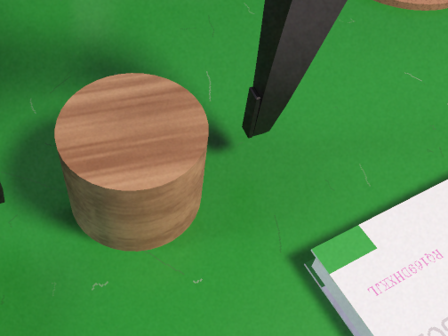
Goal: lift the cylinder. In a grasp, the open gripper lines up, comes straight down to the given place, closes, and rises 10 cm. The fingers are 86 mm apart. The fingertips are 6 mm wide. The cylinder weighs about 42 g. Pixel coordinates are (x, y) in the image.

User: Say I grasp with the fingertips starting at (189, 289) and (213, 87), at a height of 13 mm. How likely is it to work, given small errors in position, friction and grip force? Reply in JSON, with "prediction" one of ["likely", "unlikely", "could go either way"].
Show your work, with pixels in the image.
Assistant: Way in: clear.
The fingers overlap it by 25 mm from their tips.
They meet a corner or a slope.
That's too steep for friction to hold.
Answer: {"prediction": "unlikely"}
